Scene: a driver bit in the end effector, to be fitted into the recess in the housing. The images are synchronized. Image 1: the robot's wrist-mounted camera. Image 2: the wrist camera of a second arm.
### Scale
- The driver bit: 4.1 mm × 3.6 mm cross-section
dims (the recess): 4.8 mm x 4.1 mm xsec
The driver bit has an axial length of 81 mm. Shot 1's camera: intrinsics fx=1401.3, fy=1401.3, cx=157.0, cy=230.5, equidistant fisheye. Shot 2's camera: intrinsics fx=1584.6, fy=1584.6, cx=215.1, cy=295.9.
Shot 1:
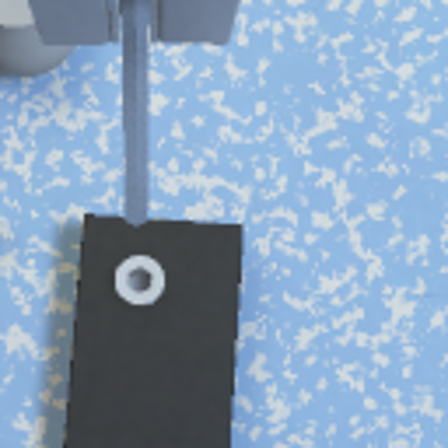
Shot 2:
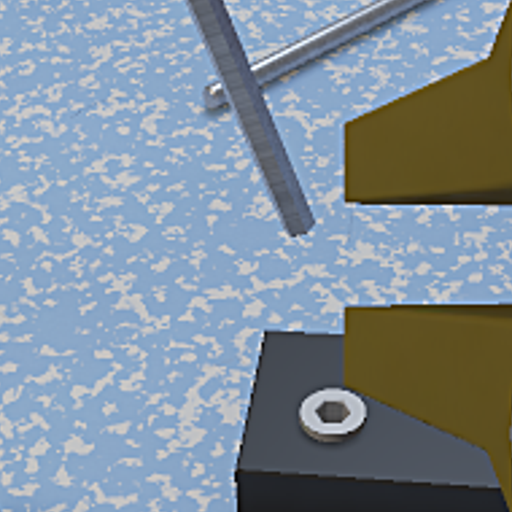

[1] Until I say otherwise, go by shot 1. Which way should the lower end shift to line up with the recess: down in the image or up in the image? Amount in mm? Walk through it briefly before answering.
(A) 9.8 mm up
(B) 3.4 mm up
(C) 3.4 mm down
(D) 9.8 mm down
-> Lower end at (136, 216), recess at (139, 279)
Gap along the axis ≈ 31.0 mm
Pushed straight in, it lands at (138, 261)
Its miss has a component of 18.6 px up in the image
Scale that way ≈ 5.51 px/mm
Offset = 18.6 / 5.51 = 3.4 mm
=> C
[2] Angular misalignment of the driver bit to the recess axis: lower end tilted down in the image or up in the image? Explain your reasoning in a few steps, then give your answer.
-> Lower end at (136, 216)
50 mm back along its center line: (135, 5)
If it were straight, that would be at (130, 109)
The difference has a component of 111.2 px up in the image
At about 7.48 px/mm, that's 111.2 / 7.48 = 14.9 mm
Its back end leans asin(14.9 / 50) = 17° that way, so its lower end points down in the image
=> down
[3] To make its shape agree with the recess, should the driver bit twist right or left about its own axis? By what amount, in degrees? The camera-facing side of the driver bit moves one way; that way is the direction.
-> Can't tell exactly from this view: somewhere between 10 degrees left and 20 degrees right. A closer look or another angle would help.
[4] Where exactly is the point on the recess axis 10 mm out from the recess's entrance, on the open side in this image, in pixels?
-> (138, 267)
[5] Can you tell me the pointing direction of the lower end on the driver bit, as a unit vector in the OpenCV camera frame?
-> [-0.01, 0.53, 0.85]
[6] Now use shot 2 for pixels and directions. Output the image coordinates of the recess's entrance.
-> (333, 411)
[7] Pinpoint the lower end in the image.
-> (300, 228)
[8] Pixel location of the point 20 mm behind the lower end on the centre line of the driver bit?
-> (243, 94)
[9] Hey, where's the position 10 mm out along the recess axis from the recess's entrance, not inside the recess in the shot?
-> (331, 356)
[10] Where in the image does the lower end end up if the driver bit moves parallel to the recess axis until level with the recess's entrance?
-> (307, 411)
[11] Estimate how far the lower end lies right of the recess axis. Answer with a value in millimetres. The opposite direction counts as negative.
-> -3.4
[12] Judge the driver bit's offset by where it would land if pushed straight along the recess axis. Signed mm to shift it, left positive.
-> -3.4 mm
